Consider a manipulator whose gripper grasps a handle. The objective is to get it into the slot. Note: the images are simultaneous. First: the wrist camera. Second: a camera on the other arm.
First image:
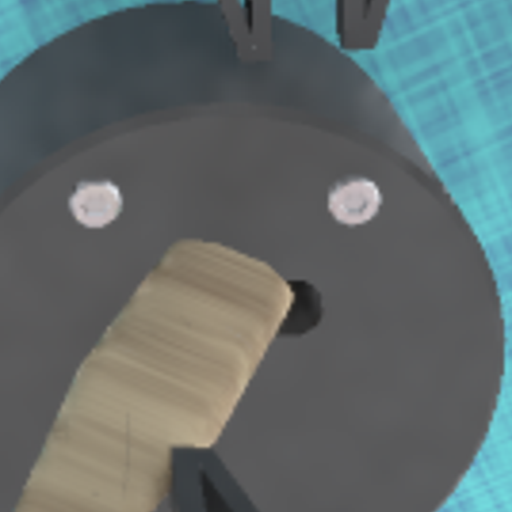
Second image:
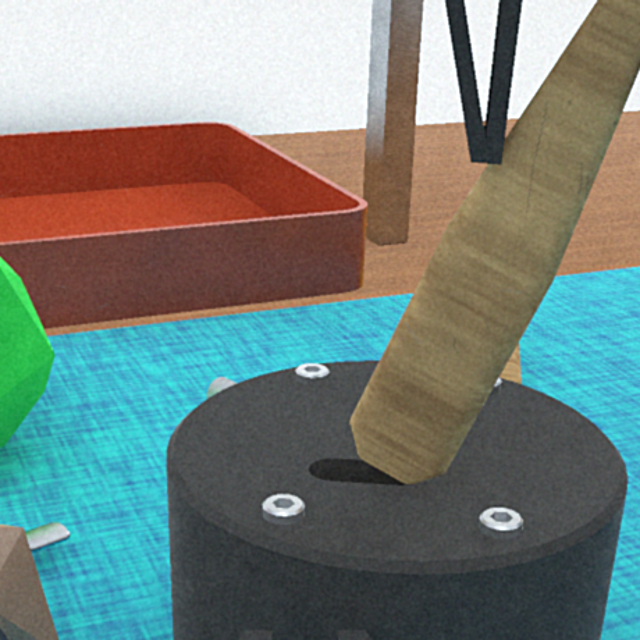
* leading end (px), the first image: [236, 266]
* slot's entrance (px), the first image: [253, 308]
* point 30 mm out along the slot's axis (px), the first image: [290, 427]
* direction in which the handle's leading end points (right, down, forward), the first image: [0.35, -0.39, 0.85]
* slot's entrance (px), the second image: [365, 471]
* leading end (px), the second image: [386, 467]
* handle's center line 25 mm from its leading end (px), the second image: [463, 322]
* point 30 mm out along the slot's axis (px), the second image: [375, 288]
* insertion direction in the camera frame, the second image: [-0.02, 0.87, 0.48]
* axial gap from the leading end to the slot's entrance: 5 mm
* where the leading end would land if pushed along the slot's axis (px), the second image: [384, 498]
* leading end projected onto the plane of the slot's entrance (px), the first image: [231, 248]

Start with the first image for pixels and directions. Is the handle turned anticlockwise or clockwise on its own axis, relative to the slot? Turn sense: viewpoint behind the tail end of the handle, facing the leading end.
clockwise

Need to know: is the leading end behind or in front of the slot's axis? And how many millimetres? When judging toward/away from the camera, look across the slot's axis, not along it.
9 mm in front

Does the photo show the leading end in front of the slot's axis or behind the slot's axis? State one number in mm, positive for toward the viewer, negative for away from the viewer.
+9

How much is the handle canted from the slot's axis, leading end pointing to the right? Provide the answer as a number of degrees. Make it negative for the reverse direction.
+21

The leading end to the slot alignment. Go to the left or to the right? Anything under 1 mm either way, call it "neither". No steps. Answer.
neither

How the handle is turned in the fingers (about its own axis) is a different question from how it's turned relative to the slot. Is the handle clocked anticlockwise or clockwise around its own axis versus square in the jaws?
clockwise
